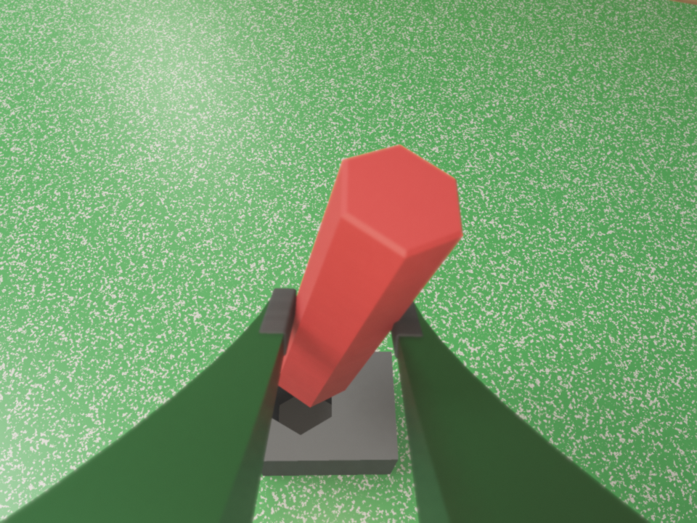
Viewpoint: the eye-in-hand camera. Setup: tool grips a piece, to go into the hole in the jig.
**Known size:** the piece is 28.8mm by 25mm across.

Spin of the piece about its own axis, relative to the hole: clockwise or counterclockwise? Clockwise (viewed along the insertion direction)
Clockwise

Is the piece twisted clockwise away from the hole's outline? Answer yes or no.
Yes

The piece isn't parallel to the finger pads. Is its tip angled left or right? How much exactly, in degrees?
12° left

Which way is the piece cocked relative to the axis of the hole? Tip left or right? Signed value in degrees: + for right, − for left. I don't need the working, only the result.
-12

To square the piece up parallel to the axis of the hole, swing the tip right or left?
Right

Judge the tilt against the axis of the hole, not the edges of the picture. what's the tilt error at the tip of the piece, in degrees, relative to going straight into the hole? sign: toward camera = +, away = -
-2°

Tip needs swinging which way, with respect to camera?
Toward the camera.
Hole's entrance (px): (301, 399)
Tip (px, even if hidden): (311, 368)
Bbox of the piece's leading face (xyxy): [279, 336, 342, 403]
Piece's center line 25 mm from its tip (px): (325, 343)
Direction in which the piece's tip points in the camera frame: [-0.23, 0.50, 0.83]
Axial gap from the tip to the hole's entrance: 35.4 mm
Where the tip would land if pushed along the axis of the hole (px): (314, 397)
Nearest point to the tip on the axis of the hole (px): (296, 371)
